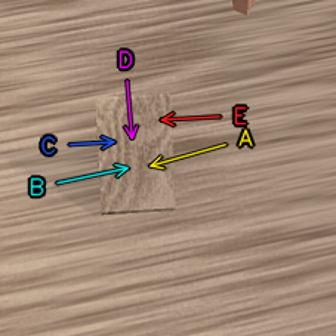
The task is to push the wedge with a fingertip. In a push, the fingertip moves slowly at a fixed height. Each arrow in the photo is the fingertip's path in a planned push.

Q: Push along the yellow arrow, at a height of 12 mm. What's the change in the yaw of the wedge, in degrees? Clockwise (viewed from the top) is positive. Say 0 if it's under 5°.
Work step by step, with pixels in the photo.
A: The push goes from (226, 144) to (150, 165).
In the photo, it goes mostly left.
The center of mass is at (134, 150).
The push's line passes below the center of mass.
Pushing left, below the center of mass, turns it clockwise.
Answer: 28
